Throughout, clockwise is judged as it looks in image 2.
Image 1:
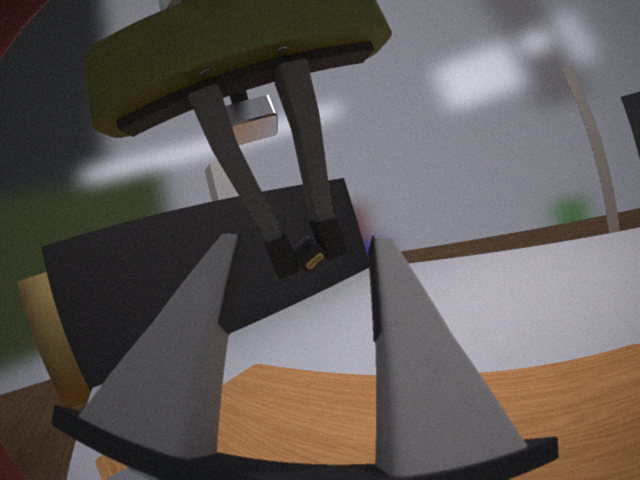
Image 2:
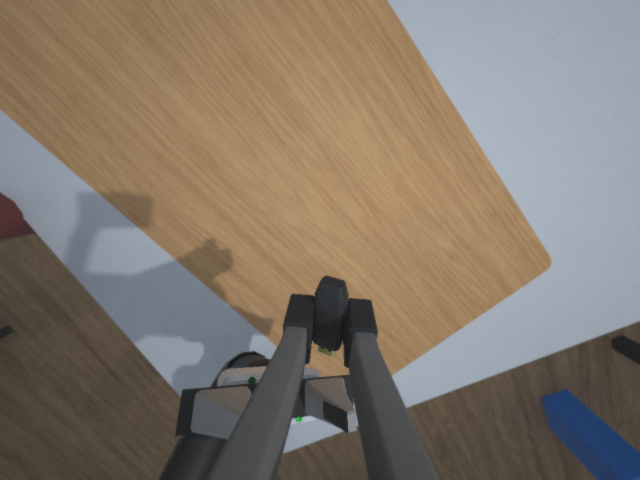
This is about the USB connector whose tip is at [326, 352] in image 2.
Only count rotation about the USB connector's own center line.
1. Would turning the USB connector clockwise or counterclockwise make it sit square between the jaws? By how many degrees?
Counterclockwise, 21°
